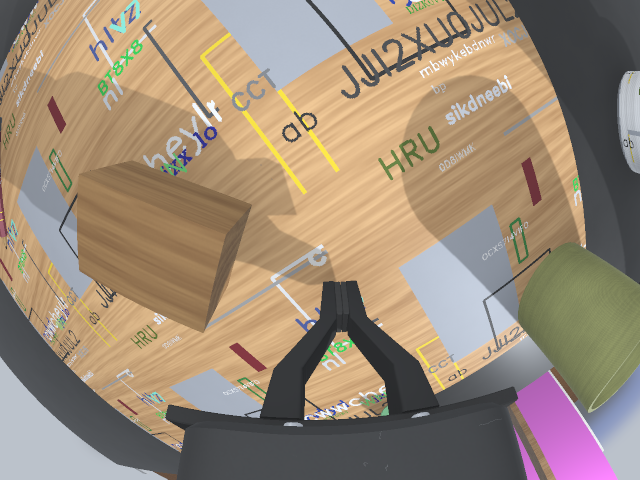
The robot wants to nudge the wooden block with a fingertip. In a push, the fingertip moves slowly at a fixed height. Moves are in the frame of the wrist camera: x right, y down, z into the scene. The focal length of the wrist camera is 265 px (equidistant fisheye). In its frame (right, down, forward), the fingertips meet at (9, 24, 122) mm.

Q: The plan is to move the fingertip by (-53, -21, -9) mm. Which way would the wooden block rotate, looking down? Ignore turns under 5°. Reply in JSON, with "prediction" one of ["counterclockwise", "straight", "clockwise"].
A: {"prediction": "straight"}

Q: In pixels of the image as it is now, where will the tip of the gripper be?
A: (221, 247)

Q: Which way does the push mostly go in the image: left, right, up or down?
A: left

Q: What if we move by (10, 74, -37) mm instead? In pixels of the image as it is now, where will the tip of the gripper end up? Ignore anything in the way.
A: (363, 465)

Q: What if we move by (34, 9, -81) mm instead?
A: (514, 387)

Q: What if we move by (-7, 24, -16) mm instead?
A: (323, 352)
